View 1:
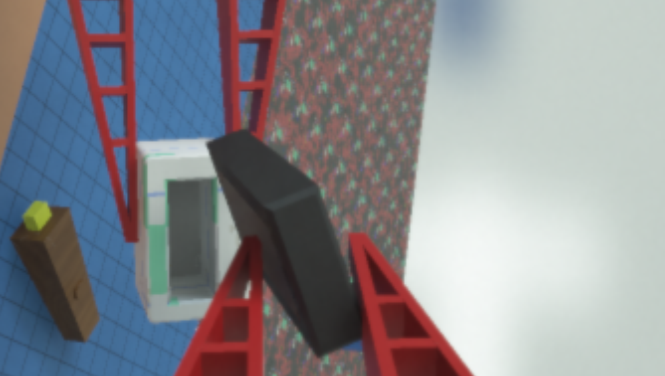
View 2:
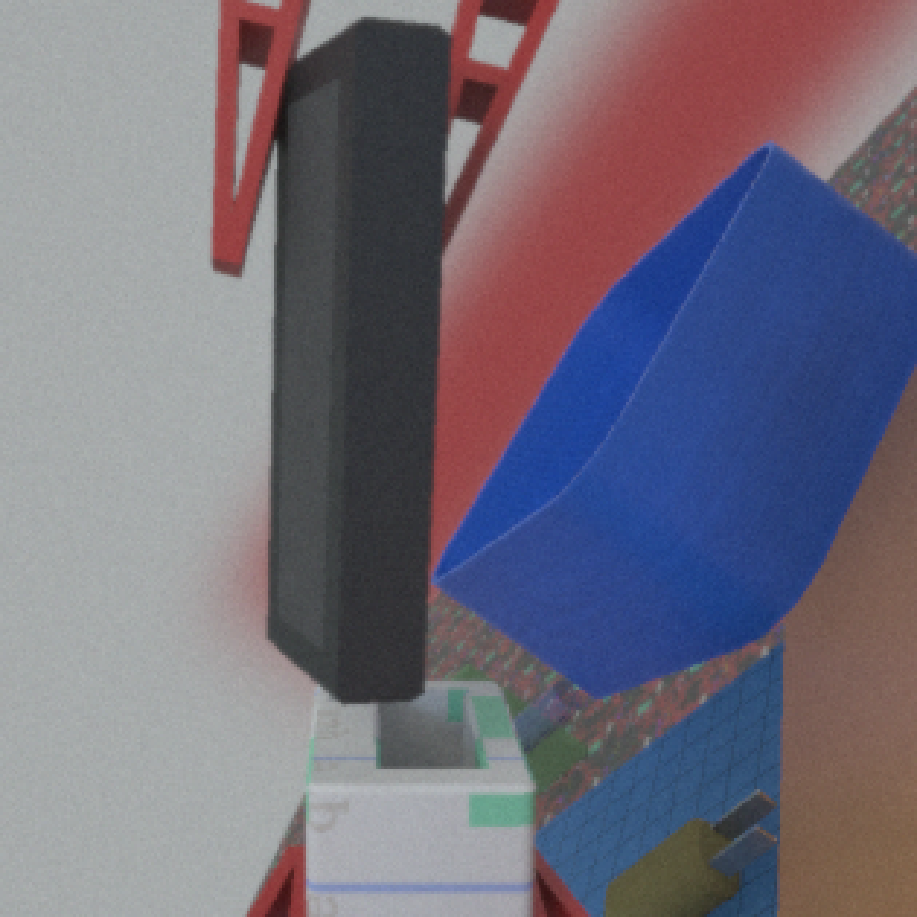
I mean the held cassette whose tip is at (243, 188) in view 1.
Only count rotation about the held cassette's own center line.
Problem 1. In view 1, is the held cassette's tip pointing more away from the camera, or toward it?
away

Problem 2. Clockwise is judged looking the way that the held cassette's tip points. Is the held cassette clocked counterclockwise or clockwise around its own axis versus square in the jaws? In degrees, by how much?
18 deg counterclockwise

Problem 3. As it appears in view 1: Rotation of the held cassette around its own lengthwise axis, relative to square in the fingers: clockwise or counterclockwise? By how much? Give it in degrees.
18 deg counterclockwise

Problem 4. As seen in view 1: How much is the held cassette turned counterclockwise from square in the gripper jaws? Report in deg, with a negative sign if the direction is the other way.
18
